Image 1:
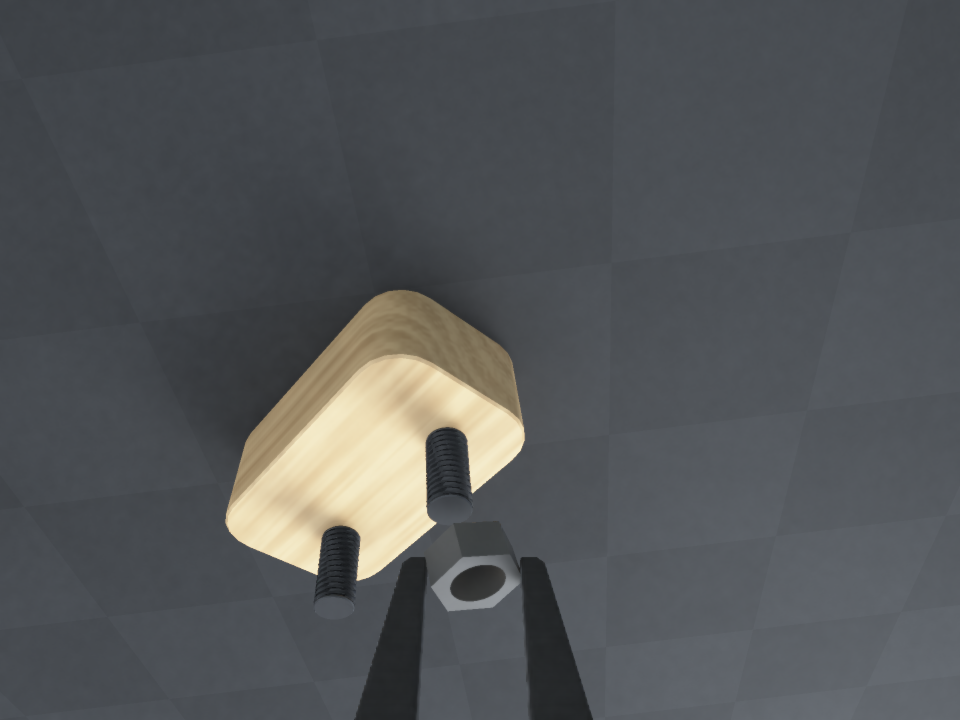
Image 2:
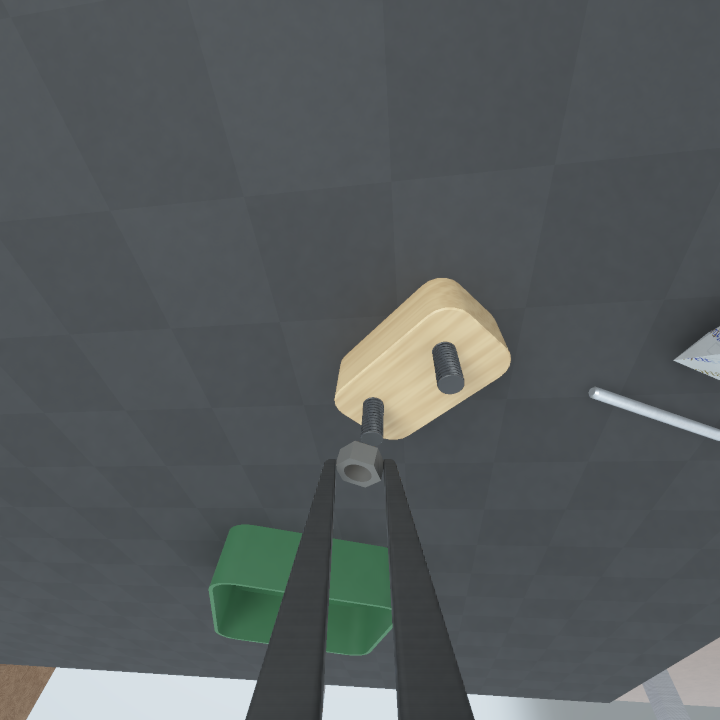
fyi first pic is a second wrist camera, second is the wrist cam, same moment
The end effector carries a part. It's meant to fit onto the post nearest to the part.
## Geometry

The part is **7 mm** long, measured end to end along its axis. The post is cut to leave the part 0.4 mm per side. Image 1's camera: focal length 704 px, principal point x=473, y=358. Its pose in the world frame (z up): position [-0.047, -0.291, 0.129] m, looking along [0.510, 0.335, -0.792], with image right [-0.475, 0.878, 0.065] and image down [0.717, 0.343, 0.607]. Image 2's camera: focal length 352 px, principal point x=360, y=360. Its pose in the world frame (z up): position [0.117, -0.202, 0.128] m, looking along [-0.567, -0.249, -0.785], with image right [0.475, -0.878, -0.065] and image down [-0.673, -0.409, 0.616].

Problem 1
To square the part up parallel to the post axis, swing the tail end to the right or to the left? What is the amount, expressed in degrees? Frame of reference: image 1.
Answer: 9° left

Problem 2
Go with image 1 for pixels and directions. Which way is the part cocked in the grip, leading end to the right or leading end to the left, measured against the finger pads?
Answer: left

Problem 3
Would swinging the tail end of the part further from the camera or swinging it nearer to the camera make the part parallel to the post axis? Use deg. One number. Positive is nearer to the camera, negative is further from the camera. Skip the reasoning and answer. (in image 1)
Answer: -1

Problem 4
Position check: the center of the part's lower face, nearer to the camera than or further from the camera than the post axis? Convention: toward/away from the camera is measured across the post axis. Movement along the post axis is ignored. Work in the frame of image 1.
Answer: further

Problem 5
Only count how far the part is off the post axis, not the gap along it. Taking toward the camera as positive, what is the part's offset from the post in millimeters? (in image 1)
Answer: -1 mm
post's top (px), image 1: x=449, y=511
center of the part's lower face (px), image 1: x=468, y=548
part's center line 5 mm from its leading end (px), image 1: x=475, y=573
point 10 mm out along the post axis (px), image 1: x=452, y=561
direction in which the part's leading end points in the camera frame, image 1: [-0.22, -0.58, 0.78]
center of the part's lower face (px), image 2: x=362, y=455
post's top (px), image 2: x=371, y=439
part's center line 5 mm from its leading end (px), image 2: x=359, y=468
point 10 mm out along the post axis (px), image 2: x=370, y=464
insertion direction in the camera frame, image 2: [0.06, -0.62, 0.78]
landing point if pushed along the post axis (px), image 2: x=363, y=437
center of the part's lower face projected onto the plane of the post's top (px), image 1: x=465, y=513

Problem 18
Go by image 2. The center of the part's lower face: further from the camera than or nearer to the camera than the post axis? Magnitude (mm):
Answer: 1 mm nearer

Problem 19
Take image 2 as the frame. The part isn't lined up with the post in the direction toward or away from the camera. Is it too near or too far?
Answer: Too near

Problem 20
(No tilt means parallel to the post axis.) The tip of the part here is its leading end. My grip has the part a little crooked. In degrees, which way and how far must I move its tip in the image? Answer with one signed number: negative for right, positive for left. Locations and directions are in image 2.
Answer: 9°

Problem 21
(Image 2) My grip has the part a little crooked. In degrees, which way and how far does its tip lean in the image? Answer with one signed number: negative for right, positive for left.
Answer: -9°
